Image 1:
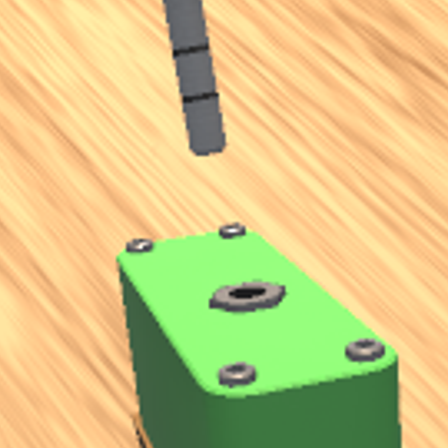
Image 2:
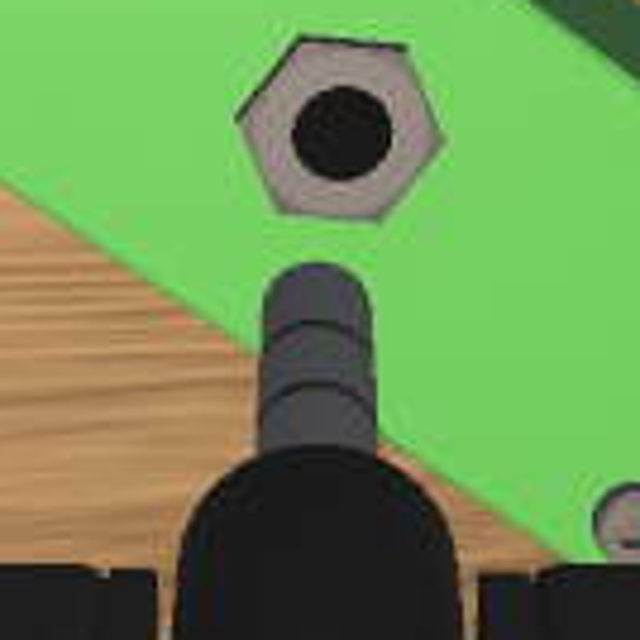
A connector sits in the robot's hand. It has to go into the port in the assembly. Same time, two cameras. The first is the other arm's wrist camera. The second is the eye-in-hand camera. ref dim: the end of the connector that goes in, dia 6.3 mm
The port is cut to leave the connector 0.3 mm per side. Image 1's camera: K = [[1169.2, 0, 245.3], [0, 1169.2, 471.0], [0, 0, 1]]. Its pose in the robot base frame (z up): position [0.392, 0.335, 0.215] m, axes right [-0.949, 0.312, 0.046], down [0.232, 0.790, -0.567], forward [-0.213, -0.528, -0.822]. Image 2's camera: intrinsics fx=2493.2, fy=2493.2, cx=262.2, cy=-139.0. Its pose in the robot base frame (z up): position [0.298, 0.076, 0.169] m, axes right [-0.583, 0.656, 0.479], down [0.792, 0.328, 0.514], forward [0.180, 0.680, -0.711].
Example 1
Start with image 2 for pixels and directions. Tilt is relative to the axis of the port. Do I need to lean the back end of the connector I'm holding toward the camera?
No.
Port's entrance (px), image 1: (247, 292)
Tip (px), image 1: (209, 153)
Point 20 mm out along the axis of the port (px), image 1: (236, 180)
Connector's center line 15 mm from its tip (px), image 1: (193, 62)
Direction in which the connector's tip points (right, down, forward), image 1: [0.17, 0.92, 0.35]
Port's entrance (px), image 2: (342, 134)
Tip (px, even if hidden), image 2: (316, 305)
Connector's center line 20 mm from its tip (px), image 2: (317, 469)
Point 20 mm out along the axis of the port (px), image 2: (384, 257)
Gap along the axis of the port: 24.5 mm
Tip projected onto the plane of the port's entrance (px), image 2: (273, 147)
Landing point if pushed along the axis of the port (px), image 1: (224, 291)
